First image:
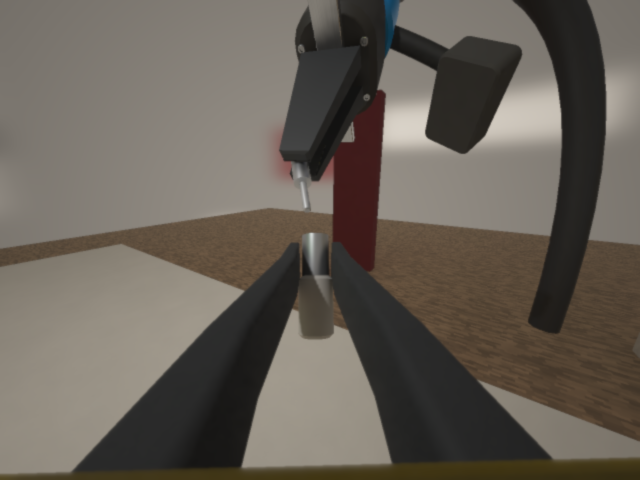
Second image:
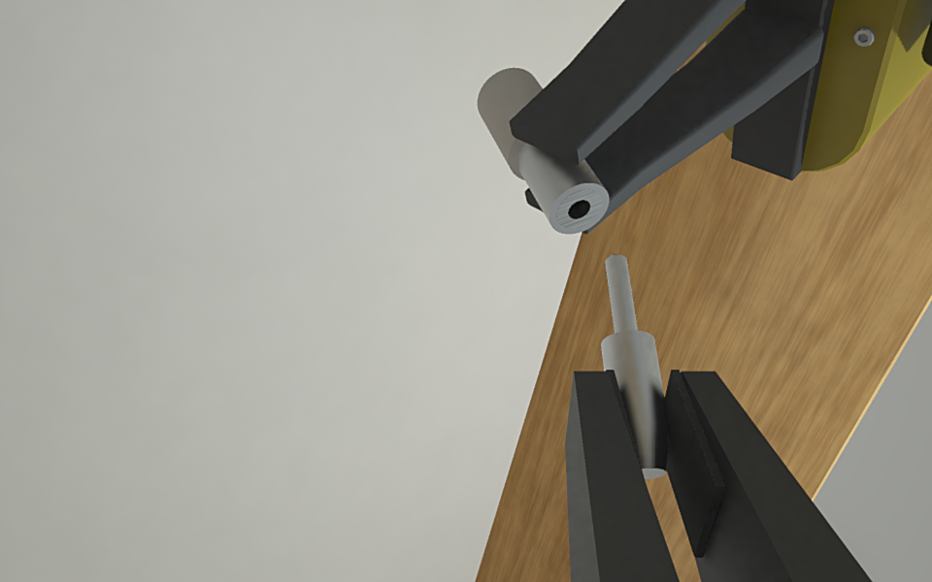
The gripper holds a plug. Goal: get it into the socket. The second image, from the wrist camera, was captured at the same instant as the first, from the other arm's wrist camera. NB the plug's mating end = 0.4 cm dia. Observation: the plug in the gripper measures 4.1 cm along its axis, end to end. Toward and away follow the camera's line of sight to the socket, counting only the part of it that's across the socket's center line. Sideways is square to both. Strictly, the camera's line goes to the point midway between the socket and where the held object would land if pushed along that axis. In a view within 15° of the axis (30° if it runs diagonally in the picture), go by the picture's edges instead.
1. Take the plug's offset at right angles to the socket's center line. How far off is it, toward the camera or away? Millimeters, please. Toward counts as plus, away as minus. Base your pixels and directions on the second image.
-4.2 mm
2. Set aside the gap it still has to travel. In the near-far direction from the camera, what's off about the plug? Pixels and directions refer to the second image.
It's too far from the camera.
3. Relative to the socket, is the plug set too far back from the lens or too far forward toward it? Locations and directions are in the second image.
Too far back from the lens, 4.2 mm.
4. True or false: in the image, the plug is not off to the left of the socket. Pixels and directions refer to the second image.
True
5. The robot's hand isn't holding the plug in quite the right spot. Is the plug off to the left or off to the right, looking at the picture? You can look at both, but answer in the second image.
It's off to the right.
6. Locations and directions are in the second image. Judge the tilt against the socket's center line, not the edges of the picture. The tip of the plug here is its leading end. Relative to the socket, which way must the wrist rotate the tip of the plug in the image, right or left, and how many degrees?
Left, 19.9 degrees
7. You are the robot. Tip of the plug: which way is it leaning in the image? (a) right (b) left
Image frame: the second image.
a
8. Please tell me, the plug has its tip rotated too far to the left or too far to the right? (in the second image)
Too far to the right.
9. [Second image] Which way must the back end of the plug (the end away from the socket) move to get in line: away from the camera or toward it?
Toward it
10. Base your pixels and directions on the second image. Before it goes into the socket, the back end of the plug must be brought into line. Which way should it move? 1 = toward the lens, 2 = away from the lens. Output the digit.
1
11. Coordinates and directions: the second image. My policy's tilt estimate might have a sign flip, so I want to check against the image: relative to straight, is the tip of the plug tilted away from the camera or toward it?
The tip is tilted toward the camera.
